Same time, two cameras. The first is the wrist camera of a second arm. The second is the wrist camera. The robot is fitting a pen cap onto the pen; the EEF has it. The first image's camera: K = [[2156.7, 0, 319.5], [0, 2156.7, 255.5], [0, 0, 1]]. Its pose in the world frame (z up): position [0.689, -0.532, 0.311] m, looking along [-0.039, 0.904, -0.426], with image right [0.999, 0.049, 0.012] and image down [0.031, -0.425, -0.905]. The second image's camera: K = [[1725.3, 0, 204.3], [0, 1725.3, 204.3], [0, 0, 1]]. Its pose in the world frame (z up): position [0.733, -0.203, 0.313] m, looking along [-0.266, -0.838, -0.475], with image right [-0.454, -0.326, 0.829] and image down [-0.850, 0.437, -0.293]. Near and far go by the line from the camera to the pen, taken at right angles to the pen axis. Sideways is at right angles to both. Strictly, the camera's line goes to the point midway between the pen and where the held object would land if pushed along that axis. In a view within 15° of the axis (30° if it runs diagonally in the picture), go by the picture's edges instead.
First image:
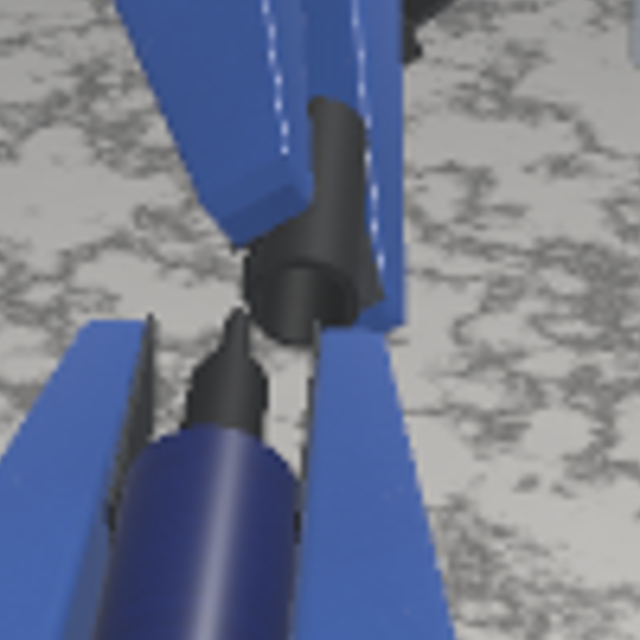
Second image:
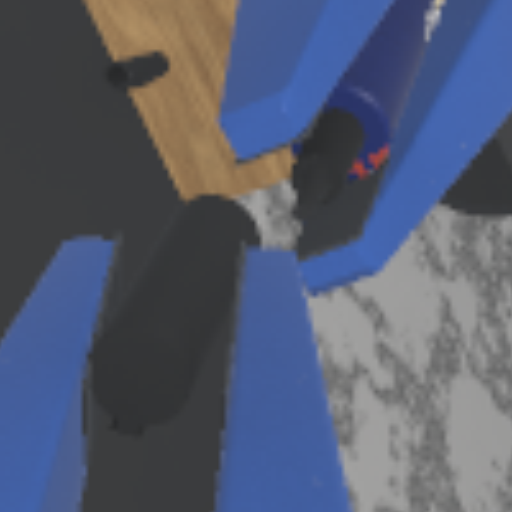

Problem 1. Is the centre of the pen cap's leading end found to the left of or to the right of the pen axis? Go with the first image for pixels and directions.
right
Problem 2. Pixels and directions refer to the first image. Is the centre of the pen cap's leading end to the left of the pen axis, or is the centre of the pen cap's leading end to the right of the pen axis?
right
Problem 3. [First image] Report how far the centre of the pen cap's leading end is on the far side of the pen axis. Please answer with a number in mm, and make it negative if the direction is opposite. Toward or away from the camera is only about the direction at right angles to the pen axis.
5.2
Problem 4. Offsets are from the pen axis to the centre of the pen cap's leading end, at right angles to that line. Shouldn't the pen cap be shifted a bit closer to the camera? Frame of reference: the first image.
Yes
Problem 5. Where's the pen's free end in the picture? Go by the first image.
(239, 318)
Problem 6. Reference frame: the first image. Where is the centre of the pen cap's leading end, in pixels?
(303, 306)
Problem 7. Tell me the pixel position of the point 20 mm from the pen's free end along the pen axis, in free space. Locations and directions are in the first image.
(256, 200)
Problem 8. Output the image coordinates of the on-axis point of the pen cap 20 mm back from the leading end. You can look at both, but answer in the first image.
(314, 196)
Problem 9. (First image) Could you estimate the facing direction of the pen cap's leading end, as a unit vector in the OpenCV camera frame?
[-0.05, 0.52, -0.85]
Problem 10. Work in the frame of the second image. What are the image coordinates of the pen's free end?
(301, 213)
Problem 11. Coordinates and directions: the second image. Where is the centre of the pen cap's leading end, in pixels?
(215, 235)
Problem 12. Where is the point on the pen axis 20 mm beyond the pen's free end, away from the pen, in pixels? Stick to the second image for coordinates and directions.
(265, 292)
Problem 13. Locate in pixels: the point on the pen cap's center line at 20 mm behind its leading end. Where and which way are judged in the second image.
(168, 321)
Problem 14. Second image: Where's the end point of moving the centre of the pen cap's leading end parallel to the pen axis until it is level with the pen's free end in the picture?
(238, 194)
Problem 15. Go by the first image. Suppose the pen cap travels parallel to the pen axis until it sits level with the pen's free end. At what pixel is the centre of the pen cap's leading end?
(296, 376)
